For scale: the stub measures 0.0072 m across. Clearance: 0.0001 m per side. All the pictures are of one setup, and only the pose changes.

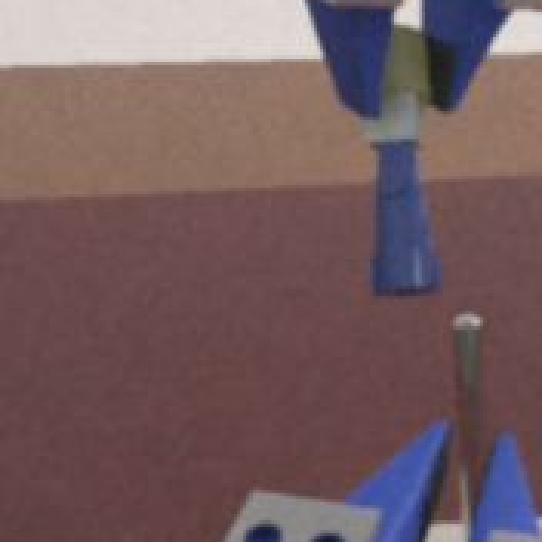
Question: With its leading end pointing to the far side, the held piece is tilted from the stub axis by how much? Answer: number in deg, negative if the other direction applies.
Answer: -19
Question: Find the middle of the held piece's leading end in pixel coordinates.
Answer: (407, 292)
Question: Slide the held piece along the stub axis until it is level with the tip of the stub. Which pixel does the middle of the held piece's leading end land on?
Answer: (408, 306)
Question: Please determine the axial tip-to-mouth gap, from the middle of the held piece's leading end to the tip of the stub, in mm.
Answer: 3.5

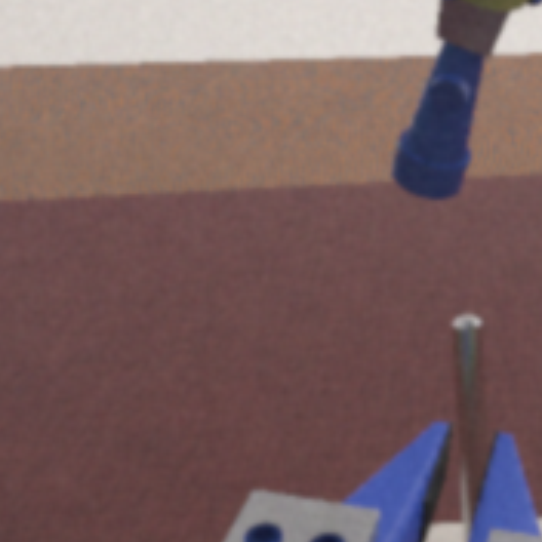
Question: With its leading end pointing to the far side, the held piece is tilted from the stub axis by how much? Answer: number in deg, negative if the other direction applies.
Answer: 31
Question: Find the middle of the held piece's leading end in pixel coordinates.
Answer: (426, 178)
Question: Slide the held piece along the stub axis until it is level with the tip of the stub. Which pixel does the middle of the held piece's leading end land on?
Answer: (434, 313)
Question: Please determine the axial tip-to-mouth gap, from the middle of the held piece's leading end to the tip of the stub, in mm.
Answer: 33.4

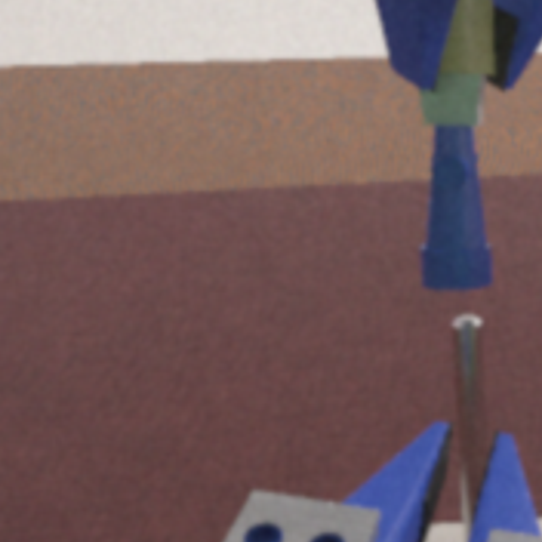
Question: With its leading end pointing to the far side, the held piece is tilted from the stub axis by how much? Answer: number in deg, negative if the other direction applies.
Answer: -1
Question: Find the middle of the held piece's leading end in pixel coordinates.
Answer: (457, 284)
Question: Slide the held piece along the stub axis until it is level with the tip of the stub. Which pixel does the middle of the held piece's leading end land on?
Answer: (459, 313)
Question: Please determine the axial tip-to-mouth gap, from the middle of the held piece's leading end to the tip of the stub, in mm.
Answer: 7.3

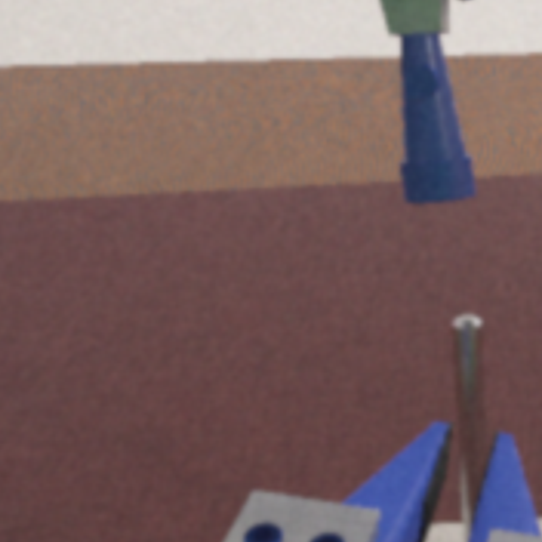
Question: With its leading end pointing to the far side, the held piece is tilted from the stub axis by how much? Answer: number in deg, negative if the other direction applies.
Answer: 1
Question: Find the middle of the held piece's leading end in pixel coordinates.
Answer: (440, 198)
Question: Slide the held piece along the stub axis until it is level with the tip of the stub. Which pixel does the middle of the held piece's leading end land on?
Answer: (447, 313)
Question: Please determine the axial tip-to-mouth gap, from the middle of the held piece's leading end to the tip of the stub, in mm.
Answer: 28.6
